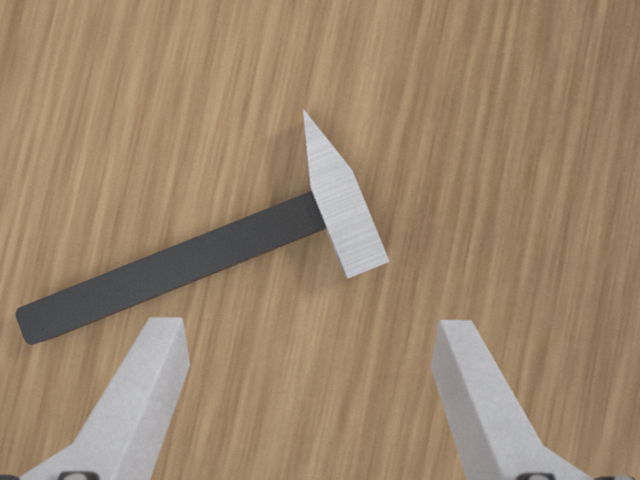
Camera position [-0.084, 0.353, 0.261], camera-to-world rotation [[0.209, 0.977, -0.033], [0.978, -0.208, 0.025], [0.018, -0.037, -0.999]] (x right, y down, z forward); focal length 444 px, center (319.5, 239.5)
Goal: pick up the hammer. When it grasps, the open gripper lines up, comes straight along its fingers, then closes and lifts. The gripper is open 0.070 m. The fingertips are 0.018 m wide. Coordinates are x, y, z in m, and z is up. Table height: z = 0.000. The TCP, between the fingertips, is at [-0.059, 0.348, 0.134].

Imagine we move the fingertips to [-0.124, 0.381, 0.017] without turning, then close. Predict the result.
It's held firmly, and lifts cleanly.

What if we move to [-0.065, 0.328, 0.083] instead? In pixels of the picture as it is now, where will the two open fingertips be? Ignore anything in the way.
[170, 313] and [346, 315]

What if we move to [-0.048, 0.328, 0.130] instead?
[131, 393] and [372, 395]

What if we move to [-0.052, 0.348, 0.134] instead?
[192, 370] and [440, 372]

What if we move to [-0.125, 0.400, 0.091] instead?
[318, 126] and [498, 129]

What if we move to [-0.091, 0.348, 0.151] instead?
[141, 228] and [425, 232]

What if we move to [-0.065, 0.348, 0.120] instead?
[195, 315] and [417, 317]

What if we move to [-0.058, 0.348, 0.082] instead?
[224, 319] and [398, 321]

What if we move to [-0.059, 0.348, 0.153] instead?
[164, 357] and [455, 360]
